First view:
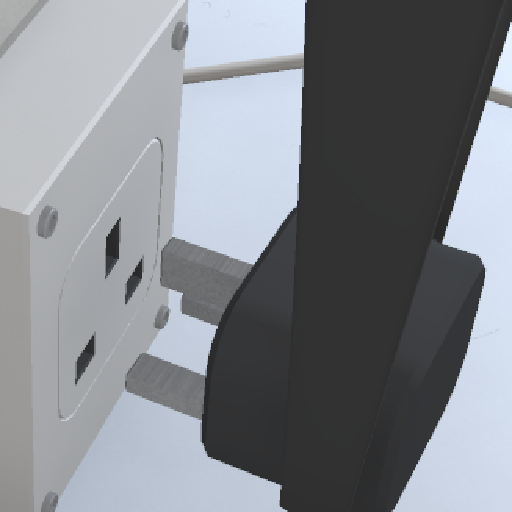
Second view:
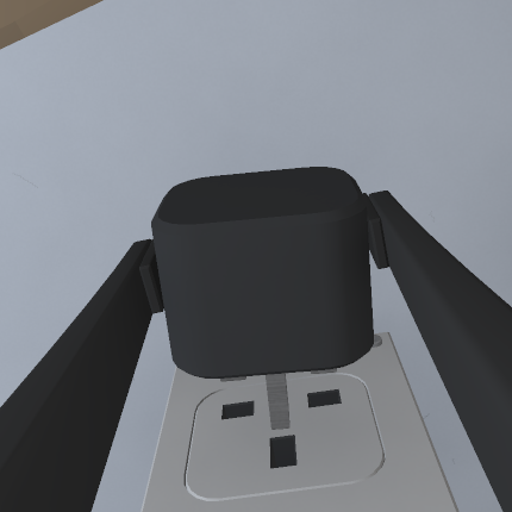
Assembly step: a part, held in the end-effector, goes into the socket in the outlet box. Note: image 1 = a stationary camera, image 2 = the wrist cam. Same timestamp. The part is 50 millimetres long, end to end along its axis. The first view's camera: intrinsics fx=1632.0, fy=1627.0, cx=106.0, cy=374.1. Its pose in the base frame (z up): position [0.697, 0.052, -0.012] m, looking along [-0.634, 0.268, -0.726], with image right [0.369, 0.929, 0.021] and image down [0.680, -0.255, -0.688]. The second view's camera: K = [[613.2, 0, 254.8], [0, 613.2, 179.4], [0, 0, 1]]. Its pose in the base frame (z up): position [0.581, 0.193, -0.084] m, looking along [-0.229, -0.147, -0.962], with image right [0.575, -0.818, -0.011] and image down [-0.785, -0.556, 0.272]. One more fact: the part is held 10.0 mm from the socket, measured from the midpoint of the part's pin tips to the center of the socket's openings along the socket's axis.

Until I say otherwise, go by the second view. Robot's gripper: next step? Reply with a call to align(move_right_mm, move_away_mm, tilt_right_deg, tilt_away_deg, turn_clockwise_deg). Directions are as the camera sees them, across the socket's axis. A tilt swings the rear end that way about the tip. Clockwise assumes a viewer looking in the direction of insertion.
align(-0.7, 1.9, -4, 1, 0)

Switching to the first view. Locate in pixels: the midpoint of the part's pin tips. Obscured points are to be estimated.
(162, 292)

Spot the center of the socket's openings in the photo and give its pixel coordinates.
(111, 280)

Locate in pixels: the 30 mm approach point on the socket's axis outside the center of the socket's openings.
(272, 331)

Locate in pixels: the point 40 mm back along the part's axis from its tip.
(380, 371)

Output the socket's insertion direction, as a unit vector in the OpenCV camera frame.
[-0.92, -0.31, 0.26]

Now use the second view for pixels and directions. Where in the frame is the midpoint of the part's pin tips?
(279, 397)

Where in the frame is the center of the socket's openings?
(282, 429)

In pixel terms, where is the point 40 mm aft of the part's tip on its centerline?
(262, 235)

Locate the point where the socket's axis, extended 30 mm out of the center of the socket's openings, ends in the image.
(261, 316)

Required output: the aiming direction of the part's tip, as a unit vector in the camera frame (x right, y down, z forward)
[0.10, 0.96, 0.27]

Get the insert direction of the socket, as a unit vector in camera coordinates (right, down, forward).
[0.16, 0.95, 0.27]

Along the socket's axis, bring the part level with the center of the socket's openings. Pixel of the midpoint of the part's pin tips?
(286, 433)

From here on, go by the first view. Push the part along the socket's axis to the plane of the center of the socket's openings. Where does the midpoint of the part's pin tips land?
(109, 275)
